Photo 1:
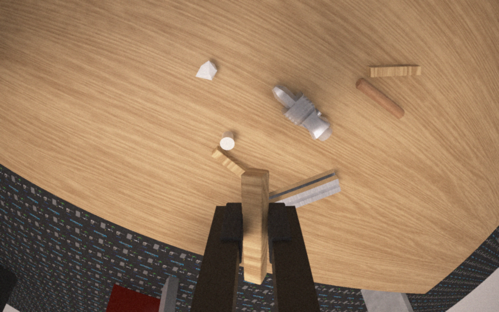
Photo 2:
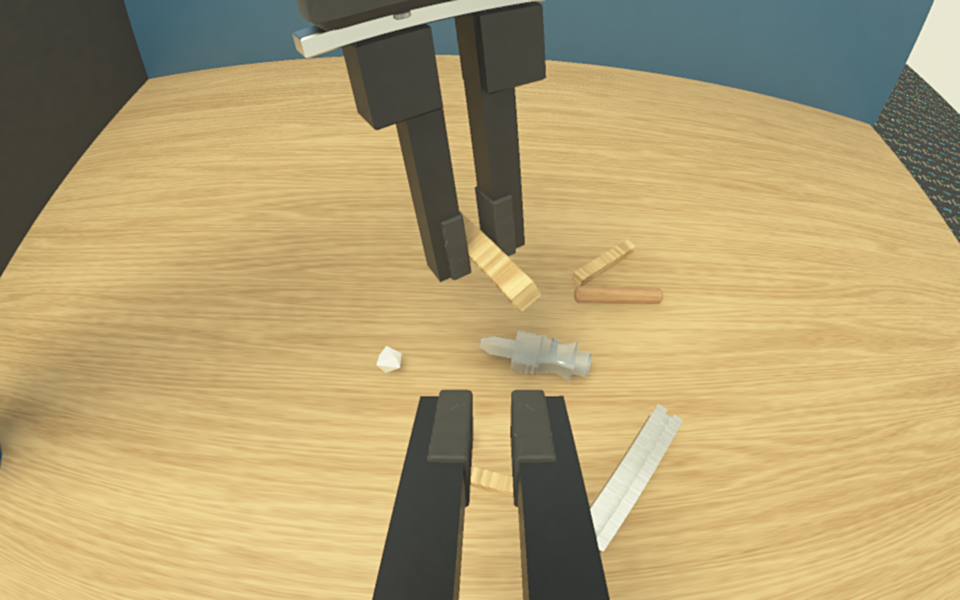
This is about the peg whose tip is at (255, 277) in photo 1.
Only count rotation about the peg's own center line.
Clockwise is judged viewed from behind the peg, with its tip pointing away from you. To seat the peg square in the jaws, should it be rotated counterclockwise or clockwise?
counterclockwise

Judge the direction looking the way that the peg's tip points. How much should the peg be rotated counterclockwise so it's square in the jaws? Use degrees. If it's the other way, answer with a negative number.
22

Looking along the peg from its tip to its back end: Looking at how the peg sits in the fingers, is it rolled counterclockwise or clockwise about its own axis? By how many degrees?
counterclockwise, 22 deg
